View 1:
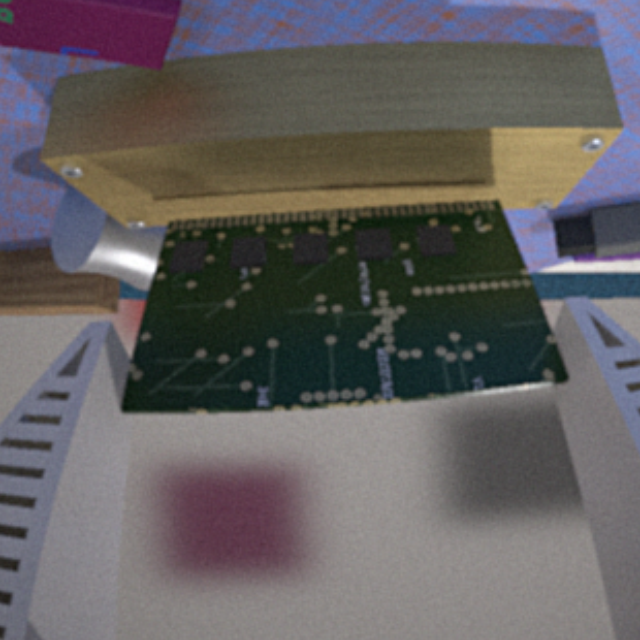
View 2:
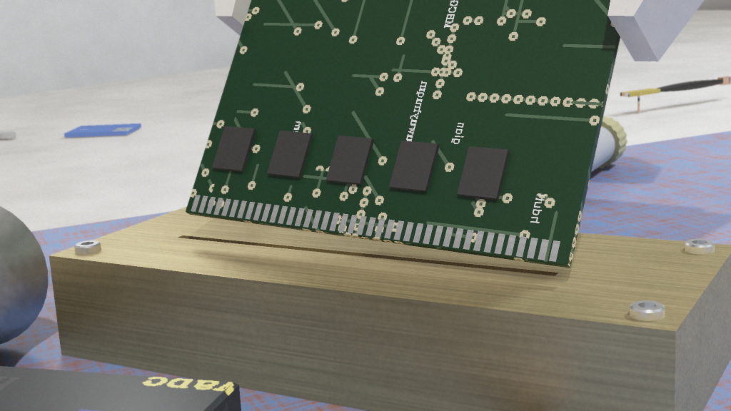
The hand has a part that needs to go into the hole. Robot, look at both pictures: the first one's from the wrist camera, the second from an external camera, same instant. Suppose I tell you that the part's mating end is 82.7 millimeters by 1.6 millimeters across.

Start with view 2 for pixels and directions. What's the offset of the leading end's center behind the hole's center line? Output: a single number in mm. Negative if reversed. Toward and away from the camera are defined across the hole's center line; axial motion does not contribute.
-5.4

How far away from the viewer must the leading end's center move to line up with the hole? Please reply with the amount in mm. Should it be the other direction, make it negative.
5.4

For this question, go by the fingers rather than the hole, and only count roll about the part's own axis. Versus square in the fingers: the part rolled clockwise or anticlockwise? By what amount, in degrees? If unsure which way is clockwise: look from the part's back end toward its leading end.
anticlockwise, 1 degree

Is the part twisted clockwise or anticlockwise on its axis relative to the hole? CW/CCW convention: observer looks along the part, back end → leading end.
clockwise

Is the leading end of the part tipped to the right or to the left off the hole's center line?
left

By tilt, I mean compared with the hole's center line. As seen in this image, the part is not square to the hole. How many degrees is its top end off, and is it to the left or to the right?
18 degrees, to the right

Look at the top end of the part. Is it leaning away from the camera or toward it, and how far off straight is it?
Away from the camera, 27 degrees
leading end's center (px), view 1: (333, 211)
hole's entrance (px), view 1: (314, 188)
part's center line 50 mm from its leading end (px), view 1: (342, 384)
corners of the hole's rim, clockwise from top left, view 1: (156, 197), (480, 180), (478, 183), (159, 199)
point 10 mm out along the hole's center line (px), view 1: (314, 228)
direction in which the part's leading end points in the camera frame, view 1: [-0.11, -0.67, 0.74]
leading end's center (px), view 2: (357, 237)
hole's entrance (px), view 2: (349, 253)
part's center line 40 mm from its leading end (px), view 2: (409, 44)
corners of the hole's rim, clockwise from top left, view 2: (182, 238), (188, 235), (550, 271), (546, 274)
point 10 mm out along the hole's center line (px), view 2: (346, 203)
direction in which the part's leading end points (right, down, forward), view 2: [-0.25, 0.94, -0.23]
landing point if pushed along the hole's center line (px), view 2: (358, 260)
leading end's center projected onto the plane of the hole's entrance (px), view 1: (332, 193)

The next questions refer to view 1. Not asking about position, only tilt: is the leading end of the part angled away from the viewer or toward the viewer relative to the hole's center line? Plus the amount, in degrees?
away, 32 degrees
